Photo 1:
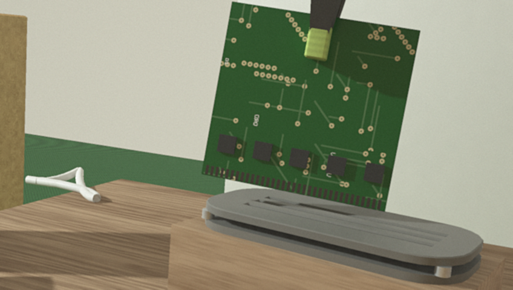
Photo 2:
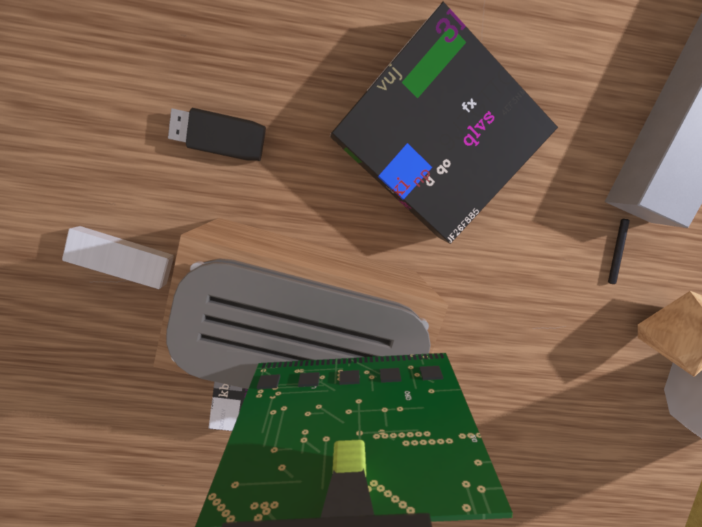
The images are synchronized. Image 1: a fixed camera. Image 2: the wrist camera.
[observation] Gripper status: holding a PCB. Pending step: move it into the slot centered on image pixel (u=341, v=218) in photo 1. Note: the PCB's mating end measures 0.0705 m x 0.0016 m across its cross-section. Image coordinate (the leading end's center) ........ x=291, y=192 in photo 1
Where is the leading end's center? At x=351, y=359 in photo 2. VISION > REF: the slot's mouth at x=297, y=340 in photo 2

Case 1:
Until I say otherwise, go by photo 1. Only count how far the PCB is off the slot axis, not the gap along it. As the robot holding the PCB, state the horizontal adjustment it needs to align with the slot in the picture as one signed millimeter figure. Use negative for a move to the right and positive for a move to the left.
-19.3 mm
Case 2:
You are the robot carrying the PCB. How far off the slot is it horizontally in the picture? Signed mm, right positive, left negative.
-19.3 mm
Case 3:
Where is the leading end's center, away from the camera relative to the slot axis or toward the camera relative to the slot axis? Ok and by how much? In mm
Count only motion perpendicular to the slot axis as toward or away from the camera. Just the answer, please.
8.9 mm away
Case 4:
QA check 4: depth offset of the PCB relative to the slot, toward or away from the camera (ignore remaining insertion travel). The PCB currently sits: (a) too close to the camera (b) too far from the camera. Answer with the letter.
b
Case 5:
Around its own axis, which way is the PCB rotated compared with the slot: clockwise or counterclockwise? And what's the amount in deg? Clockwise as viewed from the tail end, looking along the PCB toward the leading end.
20 degrees counterclockwise
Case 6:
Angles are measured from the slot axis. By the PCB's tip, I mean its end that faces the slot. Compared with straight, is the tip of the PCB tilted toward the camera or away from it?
The tip is tilted 6° toward the camera.
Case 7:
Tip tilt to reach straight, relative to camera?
6° away from the camera.
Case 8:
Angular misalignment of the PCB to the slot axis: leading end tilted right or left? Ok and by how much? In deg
5 degrees left
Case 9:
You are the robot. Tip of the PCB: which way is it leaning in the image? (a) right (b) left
b
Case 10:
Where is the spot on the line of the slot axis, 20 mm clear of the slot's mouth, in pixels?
x=346, y=164
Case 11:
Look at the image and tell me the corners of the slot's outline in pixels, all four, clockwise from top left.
x=257, y=201, x=260, y=200, x=438, y=238, x=436, y=240
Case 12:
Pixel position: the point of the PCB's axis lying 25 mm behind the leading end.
x=303, y=126
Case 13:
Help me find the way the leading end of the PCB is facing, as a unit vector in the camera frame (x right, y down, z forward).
[-0.18, 0.98, 0.06]
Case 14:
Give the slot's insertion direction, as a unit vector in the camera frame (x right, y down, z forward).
[-0.07, 0.99, 0.15]
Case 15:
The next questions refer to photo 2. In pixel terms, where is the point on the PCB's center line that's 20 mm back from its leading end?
x=352, y=392
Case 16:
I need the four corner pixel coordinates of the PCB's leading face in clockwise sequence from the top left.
x=262, y=362, x=442, y=352, x=442, y=356, x=262, y=366
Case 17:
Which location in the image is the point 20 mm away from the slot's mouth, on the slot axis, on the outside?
x=294, y=364
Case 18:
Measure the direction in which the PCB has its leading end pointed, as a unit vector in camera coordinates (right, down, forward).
[0.00, -0.32, 0.95]
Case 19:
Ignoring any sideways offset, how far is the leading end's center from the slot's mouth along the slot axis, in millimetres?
5.9 mm
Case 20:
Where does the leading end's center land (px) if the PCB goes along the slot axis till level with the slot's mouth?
x=350, y=352
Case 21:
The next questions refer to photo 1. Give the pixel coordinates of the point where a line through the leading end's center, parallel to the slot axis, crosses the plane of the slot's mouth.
x=289, y=207
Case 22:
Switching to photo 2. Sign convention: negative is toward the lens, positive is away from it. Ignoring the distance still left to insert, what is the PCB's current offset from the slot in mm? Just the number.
5.9
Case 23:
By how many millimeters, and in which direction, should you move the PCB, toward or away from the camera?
5.9 mm toward the camera
